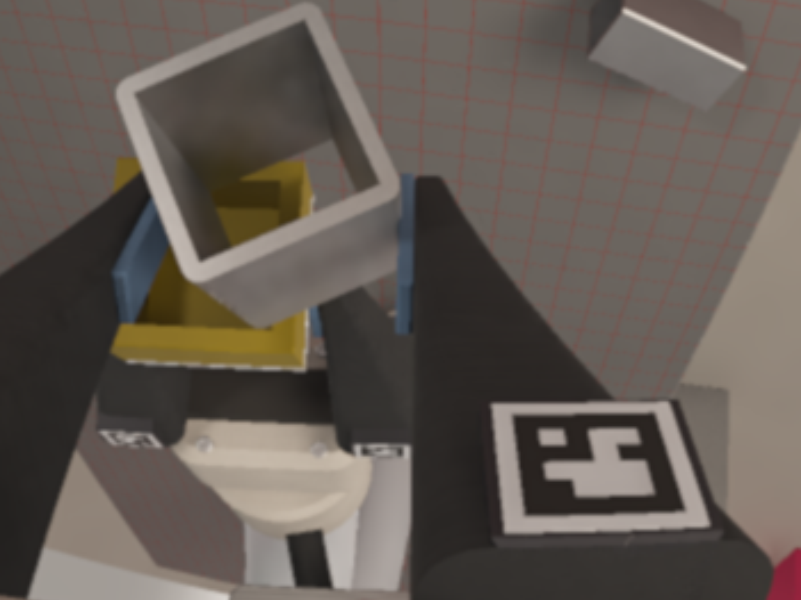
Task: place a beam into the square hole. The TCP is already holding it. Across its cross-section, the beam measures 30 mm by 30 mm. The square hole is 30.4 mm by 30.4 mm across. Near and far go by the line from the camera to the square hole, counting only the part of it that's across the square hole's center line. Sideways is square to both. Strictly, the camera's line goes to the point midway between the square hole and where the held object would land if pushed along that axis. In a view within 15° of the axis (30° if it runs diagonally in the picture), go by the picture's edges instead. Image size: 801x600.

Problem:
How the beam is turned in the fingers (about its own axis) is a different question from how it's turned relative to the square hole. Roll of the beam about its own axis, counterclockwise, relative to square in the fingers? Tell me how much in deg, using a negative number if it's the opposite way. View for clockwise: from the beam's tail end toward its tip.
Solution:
25
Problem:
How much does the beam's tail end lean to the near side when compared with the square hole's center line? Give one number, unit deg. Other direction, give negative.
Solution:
3
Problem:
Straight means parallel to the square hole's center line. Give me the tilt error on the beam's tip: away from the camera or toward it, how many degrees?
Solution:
Away from the camera, 3°
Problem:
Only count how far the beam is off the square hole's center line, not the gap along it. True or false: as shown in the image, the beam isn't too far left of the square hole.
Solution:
True
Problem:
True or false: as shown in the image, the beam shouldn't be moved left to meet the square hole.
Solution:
False
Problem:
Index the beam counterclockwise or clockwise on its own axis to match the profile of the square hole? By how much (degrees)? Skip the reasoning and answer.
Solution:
clockwise, 25 degrees
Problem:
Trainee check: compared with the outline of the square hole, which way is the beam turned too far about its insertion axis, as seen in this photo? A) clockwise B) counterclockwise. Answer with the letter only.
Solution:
B
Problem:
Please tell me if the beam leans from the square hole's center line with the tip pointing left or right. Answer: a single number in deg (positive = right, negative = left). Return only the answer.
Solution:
2
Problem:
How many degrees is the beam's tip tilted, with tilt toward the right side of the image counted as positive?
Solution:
2°
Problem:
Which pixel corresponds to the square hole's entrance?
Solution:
(200, 251)
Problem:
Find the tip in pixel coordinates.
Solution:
(296, 225)
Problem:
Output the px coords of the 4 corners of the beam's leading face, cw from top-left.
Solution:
(193, 186), (339, 123), (404, 266), (253, 332)
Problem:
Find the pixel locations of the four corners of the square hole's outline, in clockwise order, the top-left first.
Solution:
(134, 177), (280, 180), (272, 330), (120, 323)
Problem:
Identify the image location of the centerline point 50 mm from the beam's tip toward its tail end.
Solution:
(259, 149)
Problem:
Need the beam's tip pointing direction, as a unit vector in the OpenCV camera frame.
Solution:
[0.01, 0.27, 0.96]
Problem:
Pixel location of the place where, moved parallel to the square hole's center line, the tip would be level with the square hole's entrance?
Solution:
(303, 243)
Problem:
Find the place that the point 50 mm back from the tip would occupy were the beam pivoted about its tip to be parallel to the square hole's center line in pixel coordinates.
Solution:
(262, 125)
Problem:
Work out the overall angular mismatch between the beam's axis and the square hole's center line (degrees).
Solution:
4 degrees
